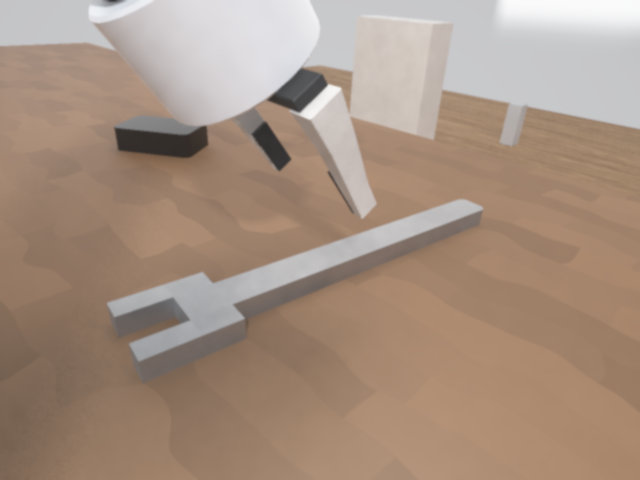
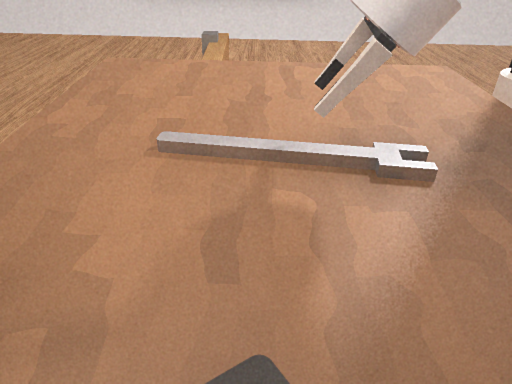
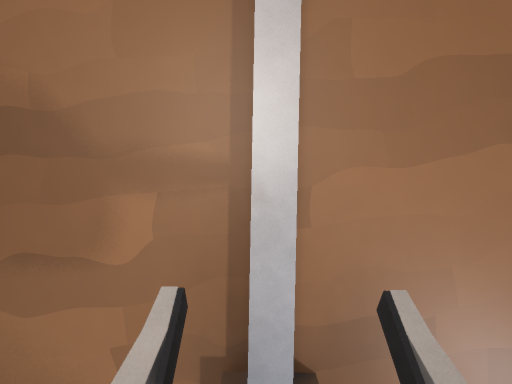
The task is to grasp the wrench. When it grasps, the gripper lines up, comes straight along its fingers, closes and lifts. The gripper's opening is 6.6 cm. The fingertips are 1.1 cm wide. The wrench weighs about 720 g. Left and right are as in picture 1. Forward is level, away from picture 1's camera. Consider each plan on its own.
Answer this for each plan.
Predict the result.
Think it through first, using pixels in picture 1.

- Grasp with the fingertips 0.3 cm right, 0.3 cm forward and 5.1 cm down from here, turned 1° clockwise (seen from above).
Open fingertips: [290, 237] and [354, 286]
Their height above the table: 1.2 cm
Way in: clear.
The fingers overlap it by 0.5 cm from their tips.
Width at the pads: 2.2 cm
Once gripped, the pads press on it head-on.
Weight: about 720 g
Center of mass: [326, 264]
The pads can hold that.
Answer: It's held firmly, and lifts cleanly.

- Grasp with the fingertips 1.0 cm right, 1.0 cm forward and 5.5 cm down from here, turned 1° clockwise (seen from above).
Open fingertips: [302, 238] and [366, 285]
Their height above the table: 0.9 cm
Way in: clear.
The fingers overlap it by 0.9 cm from their tips.
Width at the pads: 2.2 cm
Once gripped, the pads press on it head-on.
Weight: about 720 g
Center of mass: [326, 264]
The pads can hold that.
Answer: It's held firmly, and lifts cleanly.

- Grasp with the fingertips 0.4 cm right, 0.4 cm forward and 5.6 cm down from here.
Open fingertips: [291, 242] and [356, 291]
Their height above the table: 0.8 cm
Way in: clear.
The fingers overlap it by 1.1 cm from their tips.
Width at the pads: 2.2 cm
Once gripped, the pads press on it head-on.
Weight: about 720 g
Center of mass: [326, 264]
The pads can hold that.
Answer: It's held firmly, and lifts cleanly.
